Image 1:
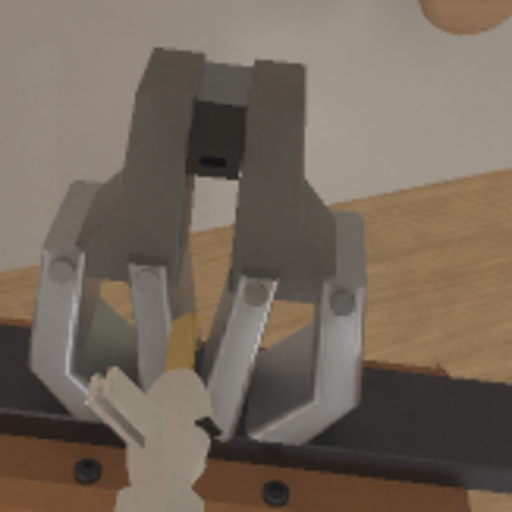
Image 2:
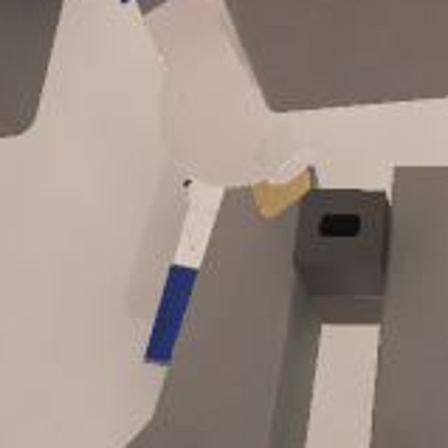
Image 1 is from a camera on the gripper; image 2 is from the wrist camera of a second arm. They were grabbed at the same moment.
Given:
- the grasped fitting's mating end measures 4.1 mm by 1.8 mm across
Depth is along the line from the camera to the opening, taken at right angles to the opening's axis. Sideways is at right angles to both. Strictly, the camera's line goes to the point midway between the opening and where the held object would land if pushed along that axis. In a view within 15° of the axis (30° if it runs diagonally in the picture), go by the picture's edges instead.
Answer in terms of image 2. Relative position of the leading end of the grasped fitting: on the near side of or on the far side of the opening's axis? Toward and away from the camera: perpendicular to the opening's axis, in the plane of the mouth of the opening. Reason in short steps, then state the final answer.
Image 2: tip at (285, 193), opening at (339, 225)
Image 1: tip at (185, 319), opening at (212, 161)
Let g be the gap along the axis, d the offset away from image 2's camera, and s the offset to the right in image 2
s ≈ -3.2 mm
In image 2 it looks 3.8 mm out along the axis: 0.31 g + 0.95 d + 0.04 s = 3.8
In image 1 it looks 22.2 mm out along the axis: 0.64 g - 0.62 d - 0.46 s = 22.2
Solving: g = 27.7 mm, d = -4.9 mm
=> Near side

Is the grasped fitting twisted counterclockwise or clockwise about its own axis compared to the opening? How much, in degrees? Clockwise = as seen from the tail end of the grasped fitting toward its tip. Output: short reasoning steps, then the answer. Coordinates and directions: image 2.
Across its tip, its midline runs from (261, 211) to (308, 176)
Matched to the opening, that would run from (259, 193) to (311, 194)
So it's rolled about 38° counterclockwise
=> Counterclockwise, 38°

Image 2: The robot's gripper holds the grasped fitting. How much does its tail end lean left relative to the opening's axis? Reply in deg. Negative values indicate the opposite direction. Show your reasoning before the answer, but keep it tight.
Tip at (285, 193)
20 mm back along its center line: (247, 83)
If it were straight, that would be at (235, 84)
The difference has a component of 11.1 px right
At about 17.01 px/mm, that's 11.1 / 17.01 = 0.7 mm
Its tail end leans asin(0.7 / 20) = 2° that way, so its tip points left
=> -2
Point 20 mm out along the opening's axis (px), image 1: (196, 249)
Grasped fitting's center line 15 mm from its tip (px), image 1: (173, 410)
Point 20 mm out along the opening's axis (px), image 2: (312, 151)
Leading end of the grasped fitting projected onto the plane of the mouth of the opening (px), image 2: (330, 294)
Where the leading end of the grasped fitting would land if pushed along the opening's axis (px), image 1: (209, 189)
